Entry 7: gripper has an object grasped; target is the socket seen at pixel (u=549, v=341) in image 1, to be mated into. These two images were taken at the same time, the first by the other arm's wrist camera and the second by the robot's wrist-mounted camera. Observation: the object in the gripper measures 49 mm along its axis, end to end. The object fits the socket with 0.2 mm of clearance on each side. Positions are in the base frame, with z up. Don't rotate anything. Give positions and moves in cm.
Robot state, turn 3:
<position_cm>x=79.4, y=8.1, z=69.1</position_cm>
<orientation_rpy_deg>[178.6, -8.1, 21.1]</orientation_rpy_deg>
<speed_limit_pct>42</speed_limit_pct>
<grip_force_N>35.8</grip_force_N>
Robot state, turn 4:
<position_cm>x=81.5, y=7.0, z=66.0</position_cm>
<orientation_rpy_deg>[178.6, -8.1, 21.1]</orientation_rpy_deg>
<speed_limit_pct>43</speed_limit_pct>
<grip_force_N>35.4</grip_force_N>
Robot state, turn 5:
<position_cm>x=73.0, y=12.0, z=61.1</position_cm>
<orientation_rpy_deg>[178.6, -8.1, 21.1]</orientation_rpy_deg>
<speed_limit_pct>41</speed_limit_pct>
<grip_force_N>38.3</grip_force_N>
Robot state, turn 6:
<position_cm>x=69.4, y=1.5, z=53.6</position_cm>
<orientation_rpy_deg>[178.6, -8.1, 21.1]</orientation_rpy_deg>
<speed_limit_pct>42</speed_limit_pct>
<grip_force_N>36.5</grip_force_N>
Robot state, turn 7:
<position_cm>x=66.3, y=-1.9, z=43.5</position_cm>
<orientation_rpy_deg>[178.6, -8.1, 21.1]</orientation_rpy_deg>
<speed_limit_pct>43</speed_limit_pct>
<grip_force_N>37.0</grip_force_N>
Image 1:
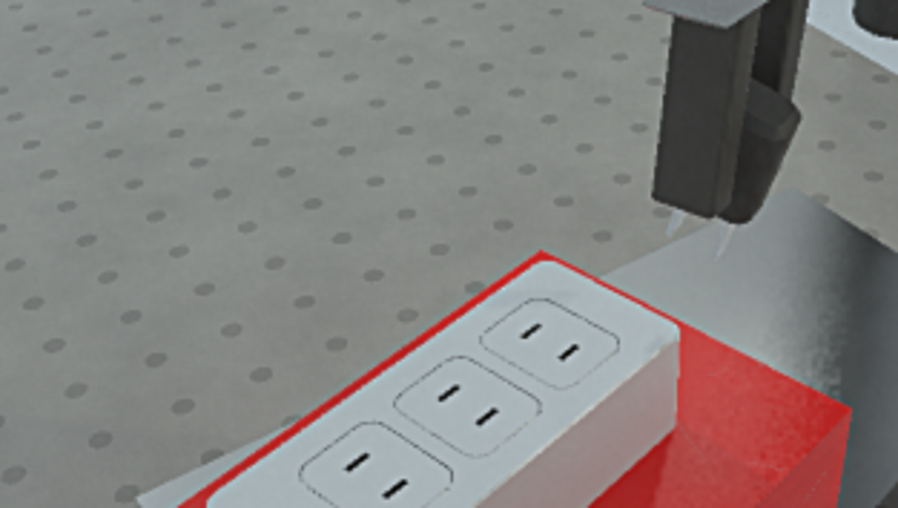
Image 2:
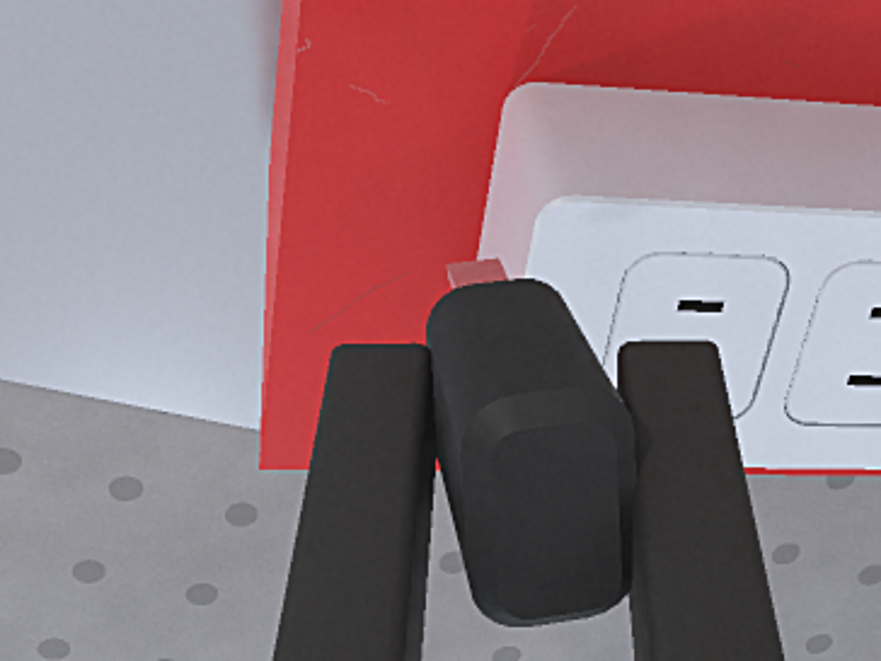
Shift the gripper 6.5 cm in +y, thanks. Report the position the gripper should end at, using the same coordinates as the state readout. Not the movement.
x=66.3, y=4.6, z=43.5

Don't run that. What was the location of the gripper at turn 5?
x=73.0, y=12.0, z=61.1

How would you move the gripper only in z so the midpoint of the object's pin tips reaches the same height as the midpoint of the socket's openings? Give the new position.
x=66.3, y=-1.9, z=41.7
